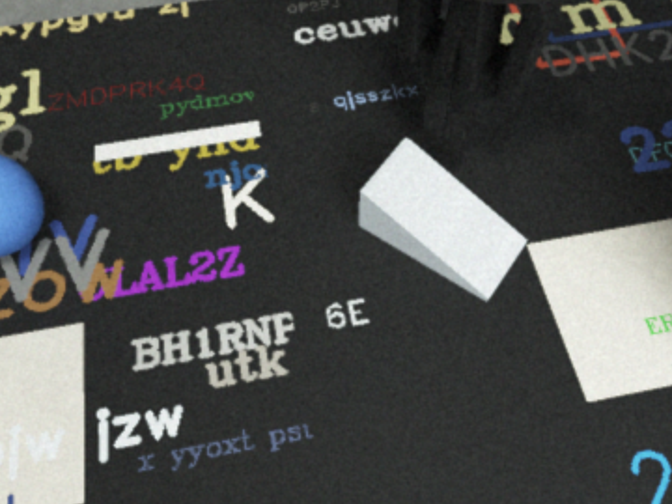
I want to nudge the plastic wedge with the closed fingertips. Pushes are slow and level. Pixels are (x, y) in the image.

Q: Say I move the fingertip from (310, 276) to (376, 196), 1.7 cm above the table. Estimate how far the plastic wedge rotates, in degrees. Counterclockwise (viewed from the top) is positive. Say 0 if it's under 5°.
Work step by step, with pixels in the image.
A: In the image, it goes mostly up.
The center of mass is at (427, 214). Projected to the push's height, it's at (429, 203).
The push's line passes left of the center of mass.
Pushing up, left of the center of mass, turns it clockwise.
Answer: -21
